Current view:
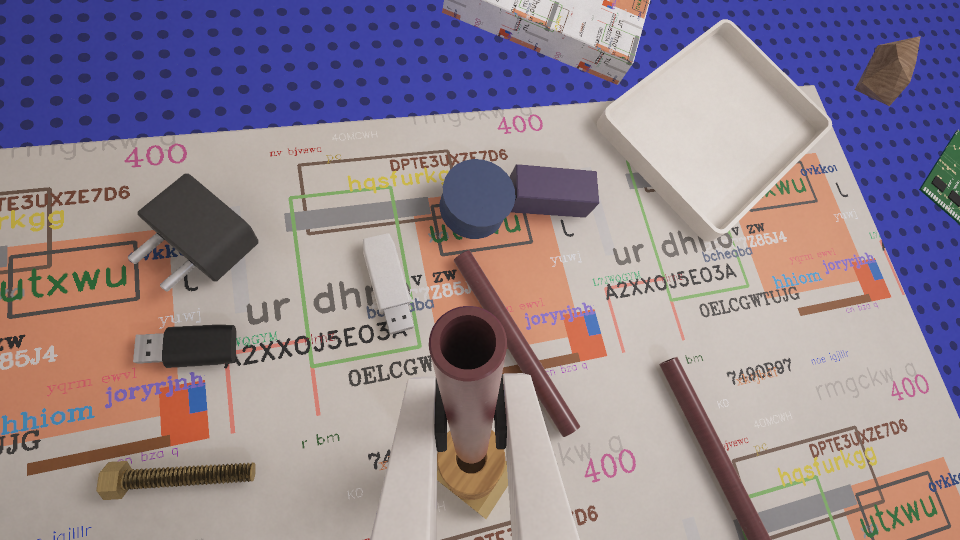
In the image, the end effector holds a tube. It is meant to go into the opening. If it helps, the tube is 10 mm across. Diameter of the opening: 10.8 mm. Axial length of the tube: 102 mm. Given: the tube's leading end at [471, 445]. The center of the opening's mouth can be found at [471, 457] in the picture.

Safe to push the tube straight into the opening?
Yes. It's lined up and straight, so push it straight in.
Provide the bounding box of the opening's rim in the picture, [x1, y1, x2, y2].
[455, 441, 486, 473]
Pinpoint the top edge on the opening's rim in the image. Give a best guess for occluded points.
[471, 441]
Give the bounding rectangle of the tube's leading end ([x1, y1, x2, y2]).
[454, 428, 488, 463]
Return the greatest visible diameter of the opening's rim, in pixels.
32 px
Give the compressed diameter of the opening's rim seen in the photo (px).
30 px
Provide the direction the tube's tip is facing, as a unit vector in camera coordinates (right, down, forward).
[-0.01, 0.43, 0.90]
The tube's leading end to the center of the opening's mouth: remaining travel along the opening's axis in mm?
Can't tell exactly when looking along the axis: about 27 to 48 mm. A side view would settle it.
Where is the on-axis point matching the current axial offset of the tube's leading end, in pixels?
[470, 445]
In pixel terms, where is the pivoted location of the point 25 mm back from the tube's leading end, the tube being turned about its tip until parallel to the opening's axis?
[471, 433]
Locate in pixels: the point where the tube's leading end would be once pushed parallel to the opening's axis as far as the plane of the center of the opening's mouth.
[471, 457]
